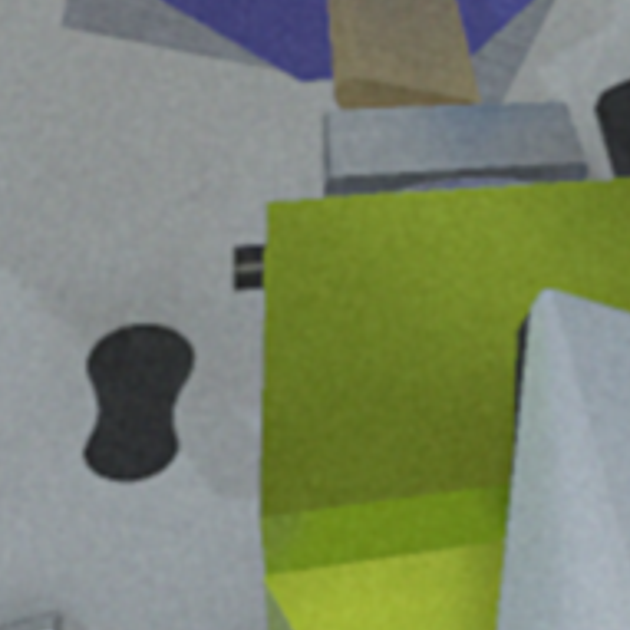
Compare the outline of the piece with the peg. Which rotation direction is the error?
Counterclockwise
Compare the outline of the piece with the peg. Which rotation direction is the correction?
Clockwise
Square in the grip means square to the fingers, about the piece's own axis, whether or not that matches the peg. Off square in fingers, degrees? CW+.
-17°
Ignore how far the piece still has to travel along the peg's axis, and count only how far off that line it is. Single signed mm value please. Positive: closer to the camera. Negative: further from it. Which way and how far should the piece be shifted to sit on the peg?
1.4
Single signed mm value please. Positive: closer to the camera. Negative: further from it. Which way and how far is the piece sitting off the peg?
-1.4
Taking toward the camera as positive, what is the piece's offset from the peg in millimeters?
-1.4 mm
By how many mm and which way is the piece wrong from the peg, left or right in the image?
2.7 mm right
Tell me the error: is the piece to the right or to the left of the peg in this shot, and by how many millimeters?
To the right, 2.7 millimeters
